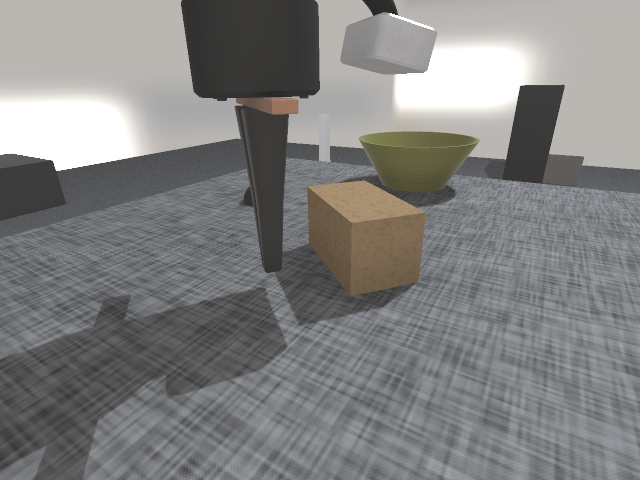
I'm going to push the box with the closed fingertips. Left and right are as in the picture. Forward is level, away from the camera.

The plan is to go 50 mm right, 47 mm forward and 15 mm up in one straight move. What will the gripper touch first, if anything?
The box
